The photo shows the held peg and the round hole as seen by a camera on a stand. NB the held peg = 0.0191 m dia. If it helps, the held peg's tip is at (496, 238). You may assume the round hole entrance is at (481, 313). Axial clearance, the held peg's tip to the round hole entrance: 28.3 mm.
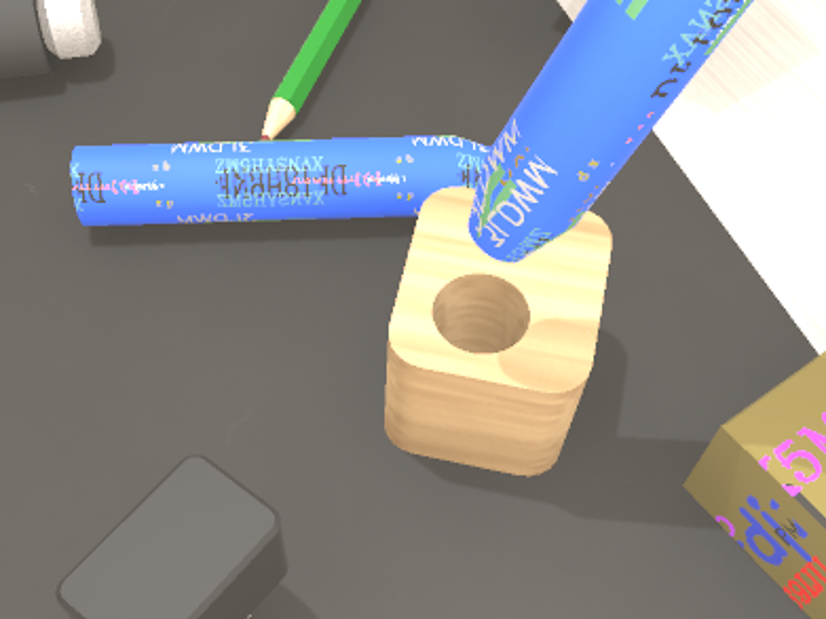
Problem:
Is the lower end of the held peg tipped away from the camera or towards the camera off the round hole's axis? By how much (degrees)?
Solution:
towards, 14 degrees
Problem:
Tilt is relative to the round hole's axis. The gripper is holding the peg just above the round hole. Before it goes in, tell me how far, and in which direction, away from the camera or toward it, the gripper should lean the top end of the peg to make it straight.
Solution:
14 degrees, toward the camera
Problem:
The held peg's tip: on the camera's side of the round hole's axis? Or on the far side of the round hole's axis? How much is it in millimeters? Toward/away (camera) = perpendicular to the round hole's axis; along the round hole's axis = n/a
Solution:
camera's side, 4.5 mm
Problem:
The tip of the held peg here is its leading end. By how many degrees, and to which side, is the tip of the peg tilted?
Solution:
22° to the left
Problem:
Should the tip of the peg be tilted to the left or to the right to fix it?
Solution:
The tip should be tilted to the right.
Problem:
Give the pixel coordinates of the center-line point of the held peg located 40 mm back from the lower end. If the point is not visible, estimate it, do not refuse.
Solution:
(635, 44)
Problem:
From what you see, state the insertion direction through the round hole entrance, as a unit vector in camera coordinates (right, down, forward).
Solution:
[0.00, 0.43, 0.90]
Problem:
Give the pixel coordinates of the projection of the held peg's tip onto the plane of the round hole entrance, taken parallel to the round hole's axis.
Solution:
(479, 331)
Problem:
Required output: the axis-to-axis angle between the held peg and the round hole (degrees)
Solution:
26 degrees
